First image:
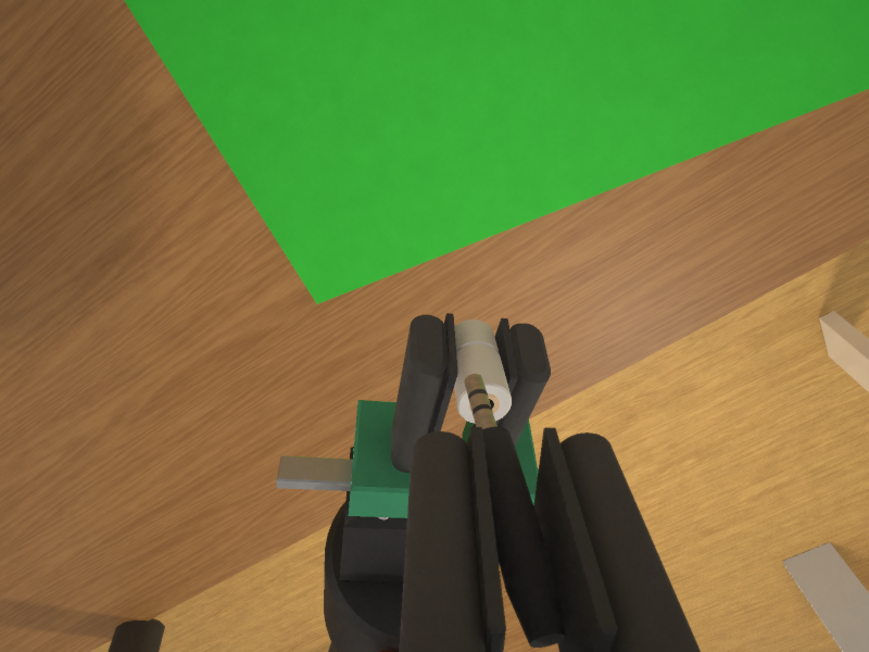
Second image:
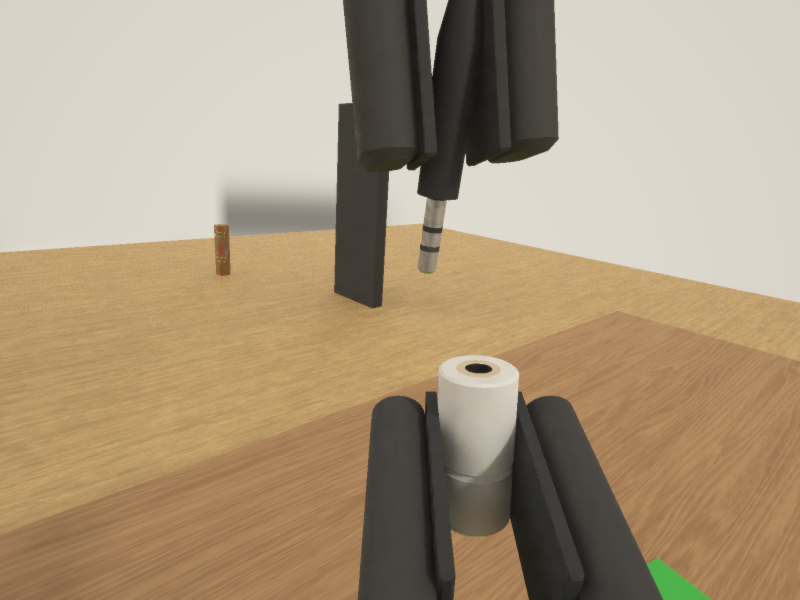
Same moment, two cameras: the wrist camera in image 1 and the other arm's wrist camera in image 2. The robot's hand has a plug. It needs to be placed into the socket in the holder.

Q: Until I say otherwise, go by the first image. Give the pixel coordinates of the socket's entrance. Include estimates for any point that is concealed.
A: (484, 405)
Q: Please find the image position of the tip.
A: (472, 378)
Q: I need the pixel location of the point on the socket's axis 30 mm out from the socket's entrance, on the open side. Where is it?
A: (508, 518)
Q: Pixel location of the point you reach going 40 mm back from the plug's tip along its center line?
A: (535, 600)
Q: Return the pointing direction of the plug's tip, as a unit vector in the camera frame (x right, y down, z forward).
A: [-0.16, -0.67, 0.72]
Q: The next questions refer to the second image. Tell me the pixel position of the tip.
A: (426, 271)
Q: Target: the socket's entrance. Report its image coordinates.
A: (478, 368)
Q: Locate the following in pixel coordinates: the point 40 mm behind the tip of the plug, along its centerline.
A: (462, 25)
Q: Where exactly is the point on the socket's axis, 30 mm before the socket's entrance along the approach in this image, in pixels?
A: (487, 170)
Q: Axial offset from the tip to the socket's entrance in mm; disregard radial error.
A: 12 mm
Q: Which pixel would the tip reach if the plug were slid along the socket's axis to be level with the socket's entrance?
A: (425, 333)
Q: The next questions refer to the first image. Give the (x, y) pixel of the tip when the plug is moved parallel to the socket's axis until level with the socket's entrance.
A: (465, 340)
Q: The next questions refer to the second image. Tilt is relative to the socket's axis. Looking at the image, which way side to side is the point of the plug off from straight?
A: Left
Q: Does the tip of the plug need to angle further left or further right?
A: Further right
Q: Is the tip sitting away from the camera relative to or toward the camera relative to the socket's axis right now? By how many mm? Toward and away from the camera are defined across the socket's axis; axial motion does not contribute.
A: Away, 16 mm
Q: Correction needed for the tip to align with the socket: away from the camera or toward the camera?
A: Toward
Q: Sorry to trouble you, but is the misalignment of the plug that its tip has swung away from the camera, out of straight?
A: Yes
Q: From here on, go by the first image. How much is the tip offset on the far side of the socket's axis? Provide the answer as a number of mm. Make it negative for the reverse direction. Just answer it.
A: -19
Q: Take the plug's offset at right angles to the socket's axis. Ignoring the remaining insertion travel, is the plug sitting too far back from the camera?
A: No.
